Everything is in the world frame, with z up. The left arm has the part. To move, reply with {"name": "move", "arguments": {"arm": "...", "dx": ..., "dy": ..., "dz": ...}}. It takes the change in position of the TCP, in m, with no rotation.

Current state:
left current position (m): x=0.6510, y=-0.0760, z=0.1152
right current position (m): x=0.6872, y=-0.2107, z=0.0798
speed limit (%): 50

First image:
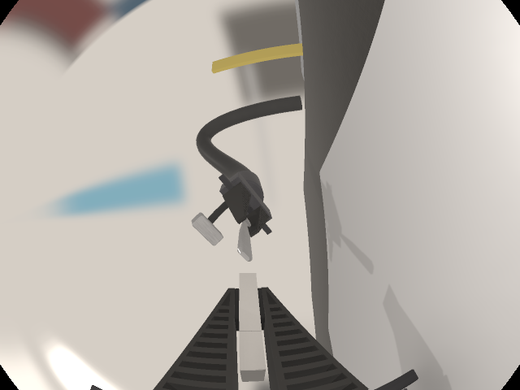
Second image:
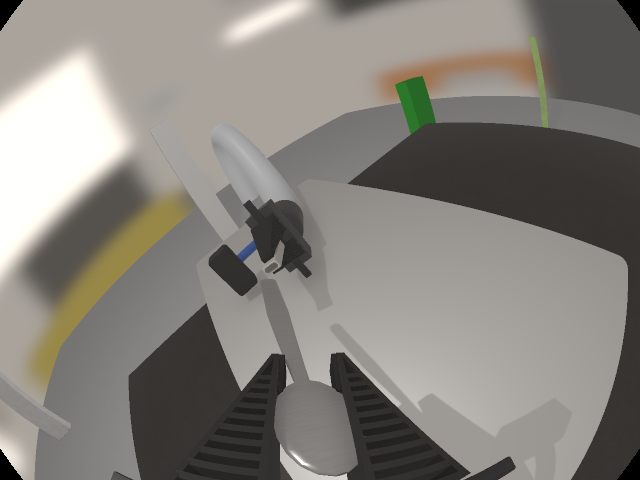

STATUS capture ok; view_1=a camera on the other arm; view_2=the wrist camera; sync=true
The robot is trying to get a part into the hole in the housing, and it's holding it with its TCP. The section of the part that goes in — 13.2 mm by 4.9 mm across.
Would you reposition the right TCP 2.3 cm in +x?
{"name": "move", "arguments": {"arm": "right", "dx": 0.0230, "dy": 0.0000, "dz": 0.0000}}
